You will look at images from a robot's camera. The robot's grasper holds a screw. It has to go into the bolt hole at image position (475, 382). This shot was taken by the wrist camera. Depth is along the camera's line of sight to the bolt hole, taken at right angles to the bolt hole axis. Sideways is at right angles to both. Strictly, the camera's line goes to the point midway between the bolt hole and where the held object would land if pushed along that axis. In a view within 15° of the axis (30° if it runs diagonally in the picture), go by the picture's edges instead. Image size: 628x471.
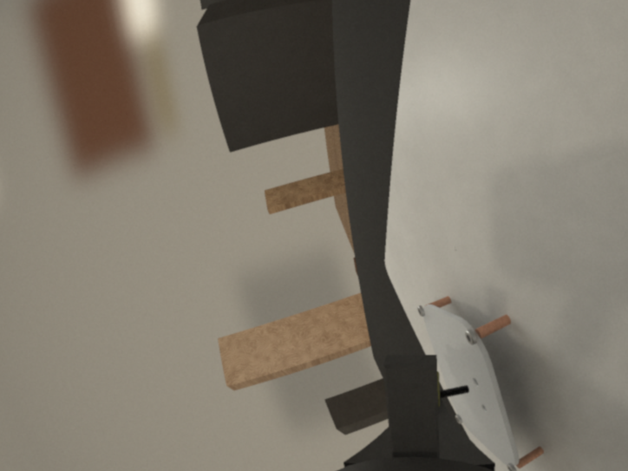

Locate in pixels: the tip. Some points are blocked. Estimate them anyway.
(467, 388)
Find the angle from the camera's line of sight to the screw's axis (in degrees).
69
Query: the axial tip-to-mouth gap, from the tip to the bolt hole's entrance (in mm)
8.7
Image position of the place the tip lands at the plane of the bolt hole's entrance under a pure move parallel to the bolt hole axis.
(483, 380)
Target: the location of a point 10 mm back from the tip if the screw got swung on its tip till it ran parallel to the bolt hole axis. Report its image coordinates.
(448, 398)
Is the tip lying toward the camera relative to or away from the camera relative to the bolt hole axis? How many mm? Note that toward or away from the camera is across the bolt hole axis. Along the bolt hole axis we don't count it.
12.6 mm toward
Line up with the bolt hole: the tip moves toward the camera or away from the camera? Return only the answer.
Away
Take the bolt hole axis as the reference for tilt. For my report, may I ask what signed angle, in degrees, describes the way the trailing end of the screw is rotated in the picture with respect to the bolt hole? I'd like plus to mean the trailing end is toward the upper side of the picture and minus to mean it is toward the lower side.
+14°
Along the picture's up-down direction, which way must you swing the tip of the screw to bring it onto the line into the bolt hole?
Upward
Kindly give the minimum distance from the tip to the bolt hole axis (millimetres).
12.6
